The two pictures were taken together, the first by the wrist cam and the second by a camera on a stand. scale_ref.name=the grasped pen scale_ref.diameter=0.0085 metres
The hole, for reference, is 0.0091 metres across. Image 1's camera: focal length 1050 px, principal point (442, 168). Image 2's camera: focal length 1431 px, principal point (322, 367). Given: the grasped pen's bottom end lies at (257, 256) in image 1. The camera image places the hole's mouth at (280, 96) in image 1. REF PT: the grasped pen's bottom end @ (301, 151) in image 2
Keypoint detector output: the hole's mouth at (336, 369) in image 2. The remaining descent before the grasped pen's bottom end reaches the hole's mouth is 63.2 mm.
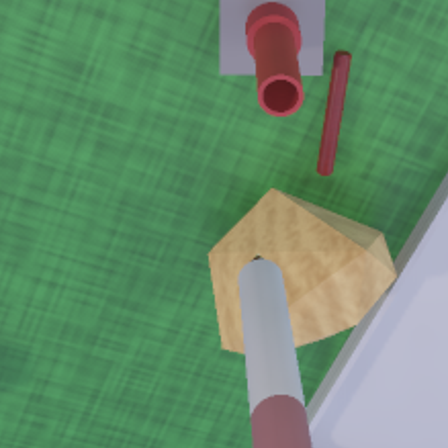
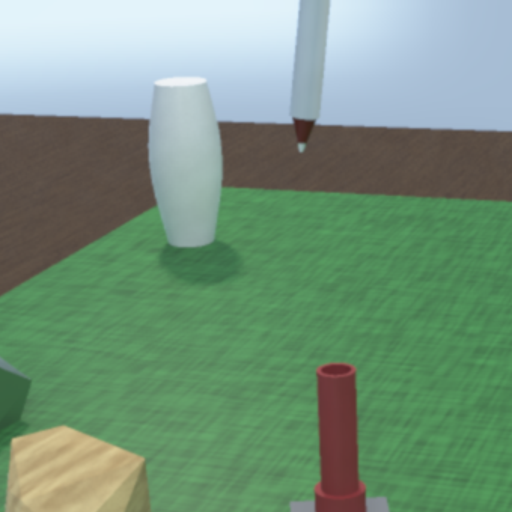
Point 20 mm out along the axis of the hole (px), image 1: (284, 130)
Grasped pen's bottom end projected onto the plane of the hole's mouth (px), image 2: (309, 361)

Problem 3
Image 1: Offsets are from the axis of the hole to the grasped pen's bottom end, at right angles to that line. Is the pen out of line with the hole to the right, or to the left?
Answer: left

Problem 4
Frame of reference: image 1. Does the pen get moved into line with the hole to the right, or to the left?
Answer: right

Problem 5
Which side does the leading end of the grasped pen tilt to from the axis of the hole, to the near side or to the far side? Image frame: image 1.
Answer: Far side

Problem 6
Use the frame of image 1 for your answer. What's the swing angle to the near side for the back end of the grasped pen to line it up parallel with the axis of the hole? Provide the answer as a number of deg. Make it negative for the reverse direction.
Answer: -7
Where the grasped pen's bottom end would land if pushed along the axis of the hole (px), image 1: (250, 122)
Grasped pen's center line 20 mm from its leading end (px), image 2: (307, 80)

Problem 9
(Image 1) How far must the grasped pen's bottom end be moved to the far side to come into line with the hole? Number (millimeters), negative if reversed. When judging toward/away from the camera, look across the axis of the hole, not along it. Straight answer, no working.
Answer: -6.8

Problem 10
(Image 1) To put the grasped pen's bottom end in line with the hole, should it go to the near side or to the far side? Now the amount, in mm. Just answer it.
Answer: Near side, 6.8 mm

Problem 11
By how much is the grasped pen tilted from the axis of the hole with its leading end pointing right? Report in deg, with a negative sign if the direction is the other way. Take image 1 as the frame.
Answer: -2

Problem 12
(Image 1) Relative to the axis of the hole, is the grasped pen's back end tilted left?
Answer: No
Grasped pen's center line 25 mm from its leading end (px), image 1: (265, 315)
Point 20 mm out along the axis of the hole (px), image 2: (334, 304)
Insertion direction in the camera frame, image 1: [-0.18, -0.47, 0.86]
